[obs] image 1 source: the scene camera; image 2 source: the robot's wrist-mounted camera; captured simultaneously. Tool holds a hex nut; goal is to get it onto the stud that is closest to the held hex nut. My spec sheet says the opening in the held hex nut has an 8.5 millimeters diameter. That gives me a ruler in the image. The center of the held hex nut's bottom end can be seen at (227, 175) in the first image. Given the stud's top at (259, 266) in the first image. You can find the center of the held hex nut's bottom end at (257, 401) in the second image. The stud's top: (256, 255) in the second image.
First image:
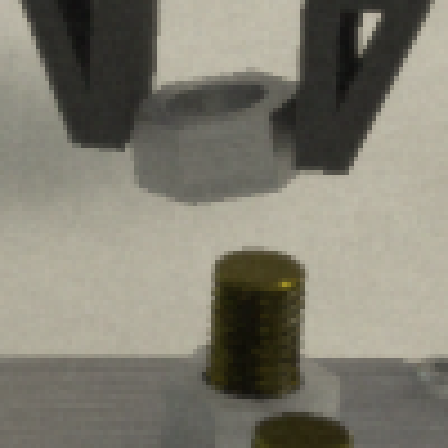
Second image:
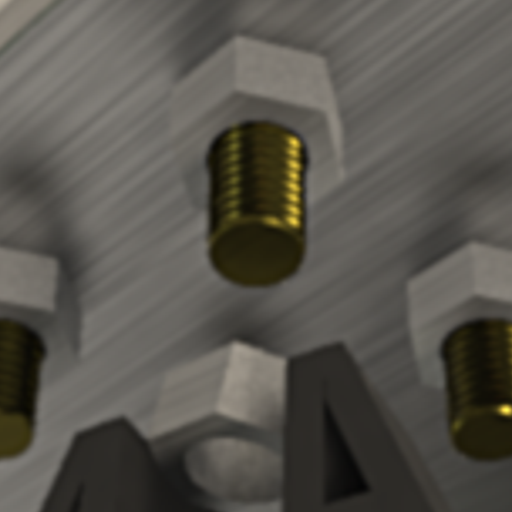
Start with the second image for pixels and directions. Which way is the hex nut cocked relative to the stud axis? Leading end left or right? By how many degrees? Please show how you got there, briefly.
Leading end at (257, 401)
10 mm back along its center line: (230, 506)
If it were straight, that would be at (256, 504)
The difference has a component of 26.4 px left
At about 13.41 px/mm, that's 26.4 / 13.41 = 2.0 mm
Its tail end leans asin(2.0 / 10) = 12° that way, so its leading end points right
Answer: right, 12°

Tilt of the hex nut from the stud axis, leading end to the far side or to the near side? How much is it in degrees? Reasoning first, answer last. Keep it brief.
If it were straight, the hex nut would be seen about 50° from end-on
It's seen about 54° from end-on
Its tail end leans 54 - 50 = 4° to the far side, so its leading end points to the near side
Answer: near side, 4°

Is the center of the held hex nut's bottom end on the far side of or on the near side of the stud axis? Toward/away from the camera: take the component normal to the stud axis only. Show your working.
The second image: leading end at (257, 401), stud at (256, 255)
The first image: leading end at (227, 175), stud at (259, 266)
Let g be the gap along the axis, d the offset away from the second image's camera, and s the offset to the right in the second image
s ≈ 0.2 mm
In the second image it looks 11.1 mm out along the axis: 0.71 g + 0.71 d = 11.1
In the first image it looks 7.4 mm out along the axis: 0.91 g - 0.34 d - 0.25 s = 7.4
Solving: g = 10.2 mm, d = 5.4 mm
Answer: far side
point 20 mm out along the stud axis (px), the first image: (272, 49)
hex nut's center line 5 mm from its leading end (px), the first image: (218, 119)
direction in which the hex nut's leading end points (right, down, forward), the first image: [0.22, 0.93, 0.28]
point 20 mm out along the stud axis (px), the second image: (254, 457)
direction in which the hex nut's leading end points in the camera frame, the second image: [0.22, -0.86, 0.45]
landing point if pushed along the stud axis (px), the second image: (258, 303)
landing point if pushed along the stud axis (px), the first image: (221, 286)

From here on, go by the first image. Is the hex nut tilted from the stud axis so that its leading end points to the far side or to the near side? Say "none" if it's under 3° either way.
near side

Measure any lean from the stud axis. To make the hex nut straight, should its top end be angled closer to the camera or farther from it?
It should be angled closer to the camera.

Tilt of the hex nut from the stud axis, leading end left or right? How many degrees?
right, 11°
